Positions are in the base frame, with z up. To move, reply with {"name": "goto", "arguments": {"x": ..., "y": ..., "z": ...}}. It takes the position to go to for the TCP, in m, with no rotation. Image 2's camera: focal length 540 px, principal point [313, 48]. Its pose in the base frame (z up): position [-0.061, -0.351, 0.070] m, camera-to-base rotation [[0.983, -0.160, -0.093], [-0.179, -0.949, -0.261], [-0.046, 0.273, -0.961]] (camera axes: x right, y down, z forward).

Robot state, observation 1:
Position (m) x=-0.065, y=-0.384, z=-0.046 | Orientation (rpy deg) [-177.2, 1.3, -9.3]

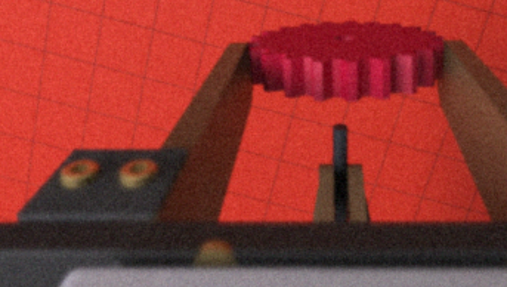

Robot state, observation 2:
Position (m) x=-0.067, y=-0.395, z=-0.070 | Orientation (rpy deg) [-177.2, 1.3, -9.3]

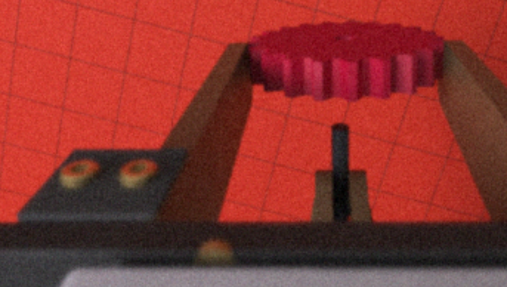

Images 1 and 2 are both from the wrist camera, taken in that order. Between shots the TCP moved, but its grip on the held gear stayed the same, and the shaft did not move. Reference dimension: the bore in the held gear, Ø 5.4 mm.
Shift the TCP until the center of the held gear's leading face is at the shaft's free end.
{"name": "goto", "arguments": {"x": -0.071, "y": -0.411, "z": -0.071}}

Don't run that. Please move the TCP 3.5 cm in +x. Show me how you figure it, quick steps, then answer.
Now at x=-0.067, y=-0.395, z=-0.070
Move by x=0.035, y=0.000, z=0.000
x: -0.067 + 0.035 = -0.032
y: -0.395 + 0.000 = -0.395
z: -0.070 + 0.000 = -0.070
Answer: {"name": "goto", "arguments": {"x": -0.032, "y": -0.395, "z": -0.070}}

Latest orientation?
[-177.2, 1.3, -9.3]

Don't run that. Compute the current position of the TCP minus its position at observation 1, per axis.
x=-0.002, y=-0.011, z=-0.024
